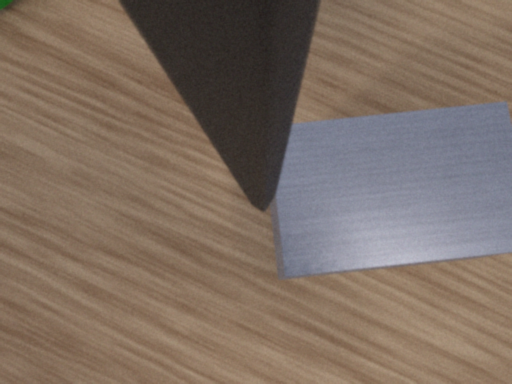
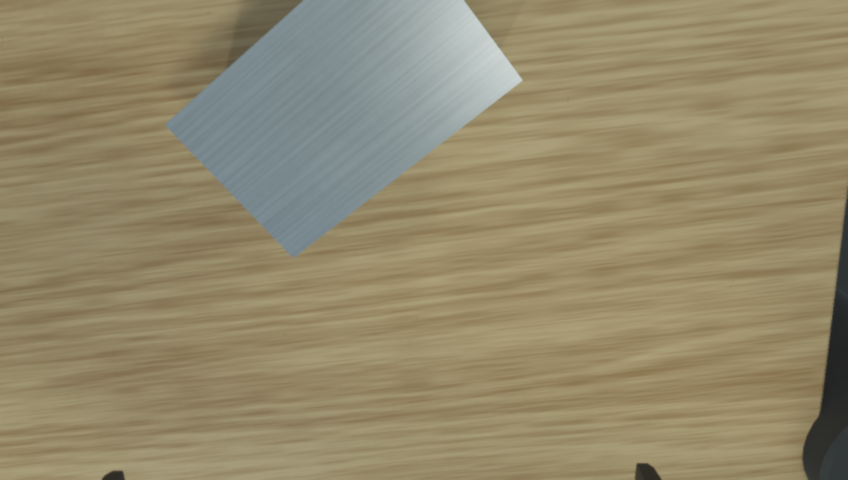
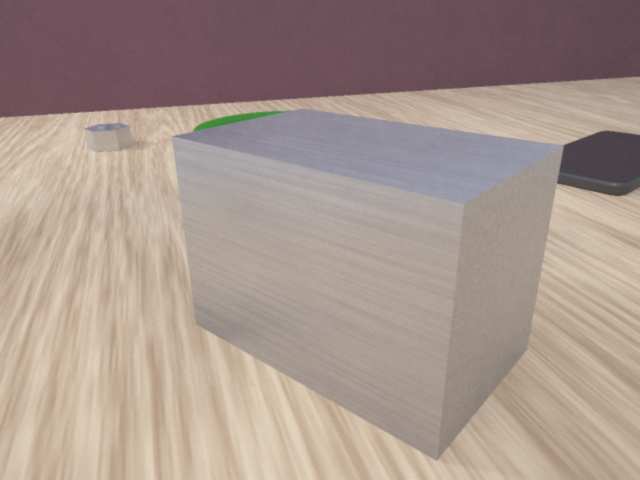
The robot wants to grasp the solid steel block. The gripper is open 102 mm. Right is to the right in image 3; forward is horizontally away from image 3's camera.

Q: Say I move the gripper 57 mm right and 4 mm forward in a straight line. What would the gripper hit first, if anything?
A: Nothing
